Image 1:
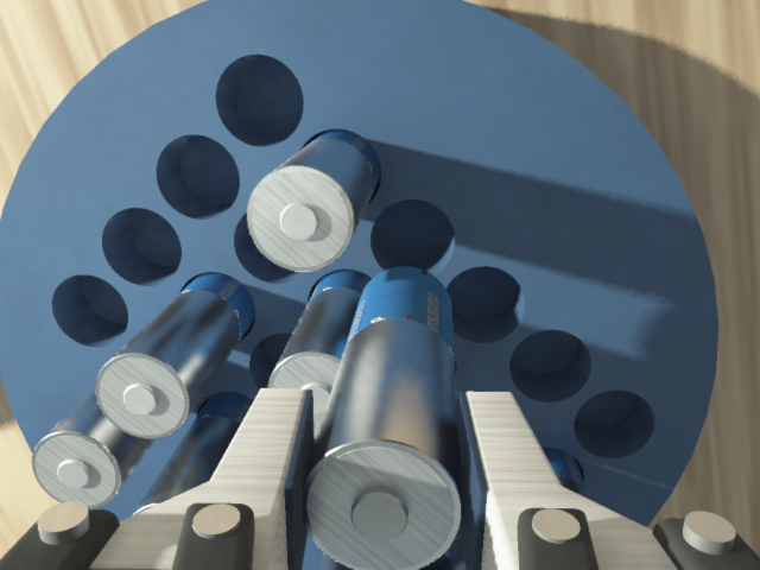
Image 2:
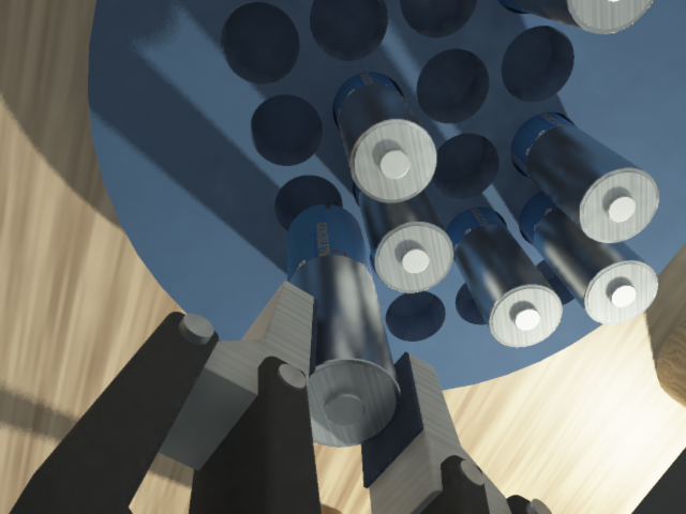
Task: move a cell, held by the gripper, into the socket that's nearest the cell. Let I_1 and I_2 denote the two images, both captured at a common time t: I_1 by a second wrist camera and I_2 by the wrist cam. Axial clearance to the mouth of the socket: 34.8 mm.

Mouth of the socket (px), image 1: (412, 241)
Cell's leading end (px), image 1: (405, 309)
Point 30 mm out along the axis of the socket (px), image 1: (407, 276)
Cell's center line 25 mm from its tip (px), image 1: (399, 358)
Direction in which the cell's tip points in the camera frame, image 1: [0.08, -0.34, 0.94]
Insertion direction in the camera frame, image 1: [0.08, -0.34, 0.94]
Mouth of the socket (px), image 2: (308, 207)
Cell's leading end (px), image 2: (324, 238)
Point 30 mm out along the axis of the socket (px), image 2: (311, 247)
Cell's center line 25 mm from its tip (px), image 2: (329, 282)
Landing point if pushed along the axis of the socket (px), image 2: (319, 192)
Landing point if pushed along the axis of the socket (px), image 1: (411, 263)
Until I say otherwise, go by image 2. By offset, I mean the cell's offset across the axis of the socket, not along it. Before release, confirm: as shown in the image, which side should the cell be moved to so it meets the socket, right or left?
Left
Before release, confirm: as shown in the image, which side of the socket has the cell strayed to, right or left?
Right
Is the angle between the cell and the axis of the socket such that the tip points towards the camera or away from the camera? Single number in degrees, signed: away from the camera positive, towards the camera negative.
0
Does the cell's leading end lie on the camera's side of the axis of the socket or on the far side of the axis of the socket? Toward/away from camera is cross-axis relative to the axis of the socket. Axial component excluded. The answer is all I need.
Camera's side
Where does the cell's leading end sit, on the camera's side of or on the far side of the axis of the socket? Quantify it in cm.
0.49 cm to the camera's side
